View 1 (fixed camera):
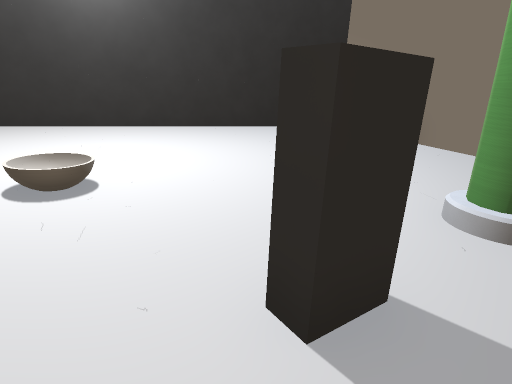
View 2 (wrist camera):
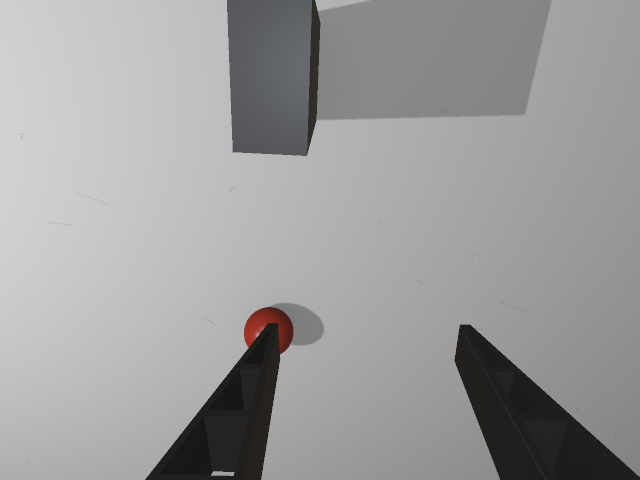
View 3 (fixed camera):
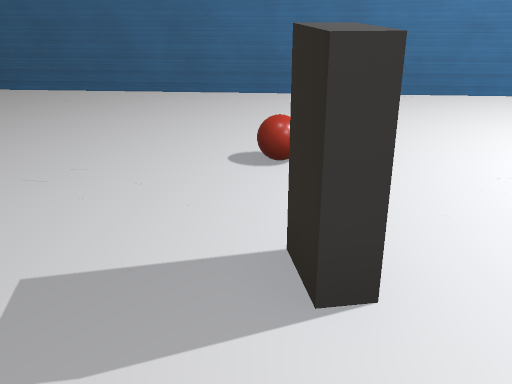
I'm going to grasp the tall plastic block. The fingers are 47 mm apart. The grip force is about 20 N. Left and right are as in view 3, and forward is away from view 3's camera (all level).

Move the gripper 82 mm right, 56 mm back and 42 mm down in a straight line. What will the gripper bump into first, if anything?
Nothing
